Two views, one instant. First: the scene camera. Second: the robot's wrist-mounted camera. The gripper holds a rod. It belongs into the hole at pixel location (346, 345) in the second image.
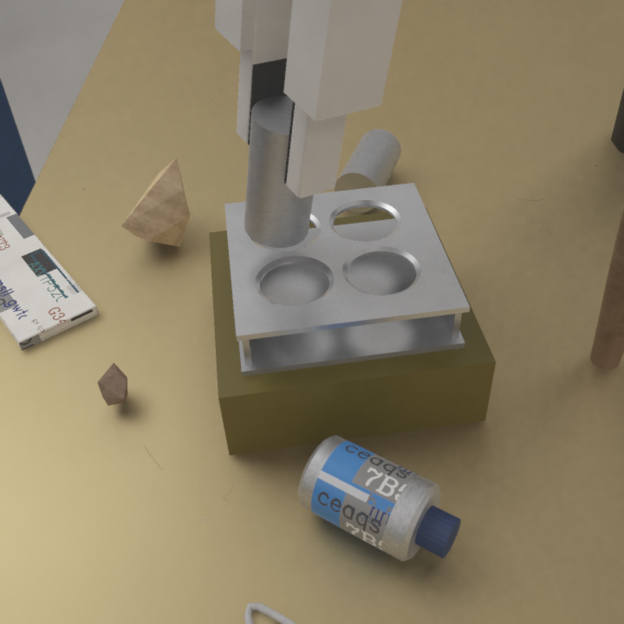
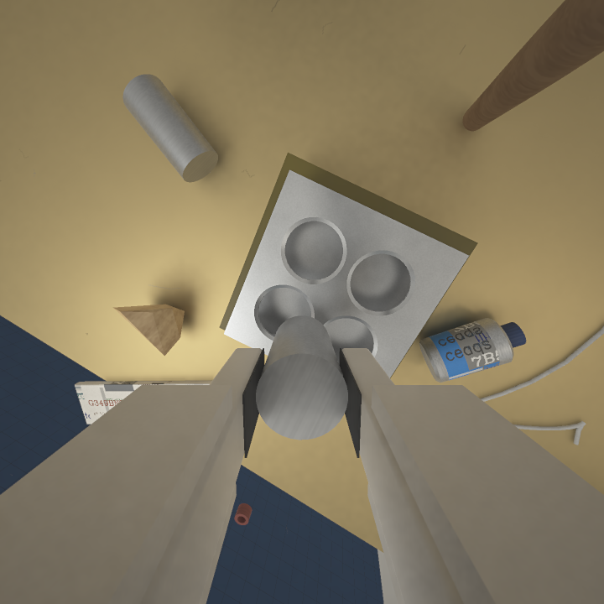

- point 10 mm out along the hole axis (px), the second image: [346, 352]

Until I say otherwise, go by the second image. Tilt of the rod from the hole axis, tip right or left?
left

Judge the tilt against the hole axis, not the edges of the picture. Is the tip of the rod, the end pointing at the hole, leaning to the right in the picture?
No
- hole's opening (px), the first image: [294, 280]
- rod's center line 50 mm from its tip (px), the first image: [285, 135]
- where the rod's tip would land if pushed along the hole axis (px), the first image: [278, 249]
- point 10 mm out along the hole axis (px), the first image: [293, 263]

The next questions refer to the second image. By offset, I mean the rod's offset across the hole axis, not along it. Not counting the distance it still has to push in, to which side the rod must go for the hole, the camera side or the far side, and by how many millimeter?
To the far side, 3.3 mm.

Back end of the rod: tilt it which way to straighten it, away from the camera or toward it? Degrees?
Away from the camera, 7°

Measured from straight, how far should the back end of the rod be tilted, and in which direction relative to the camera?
7°, away from the camera
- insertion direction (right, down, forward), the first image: [0.04, 0.74, 0.67]
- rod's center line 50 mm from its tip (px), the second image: [301, 384]
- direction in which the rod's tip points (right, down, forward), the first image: [-0.11, 0.70, 0.71]
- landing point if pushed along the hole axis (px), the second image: [305, 333]
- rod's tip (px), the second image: [301, 342]
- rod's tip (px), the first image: [276, 226]
